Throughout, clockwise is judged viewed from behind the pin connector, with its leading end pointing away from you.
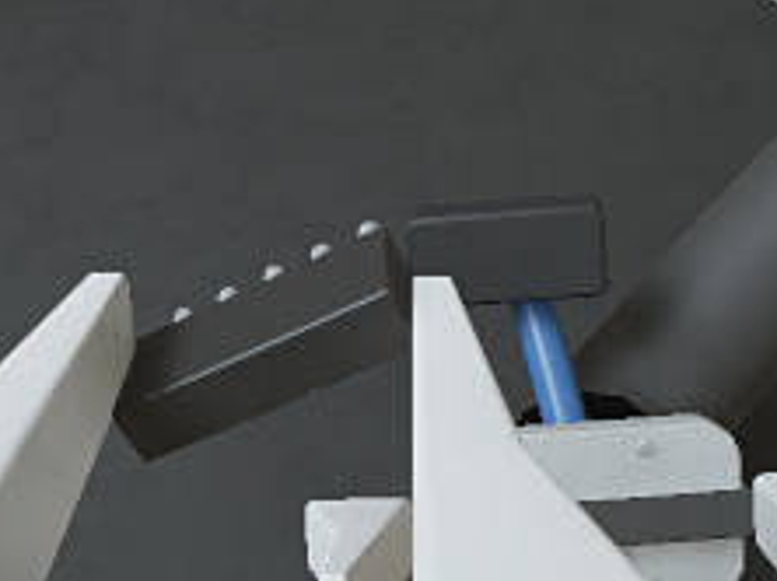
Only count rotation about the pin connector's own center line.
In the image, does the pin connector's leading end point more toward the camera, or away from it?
Away

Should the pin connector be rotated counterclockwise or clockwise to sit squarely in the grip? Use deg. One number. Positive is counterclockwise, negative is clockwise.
-26
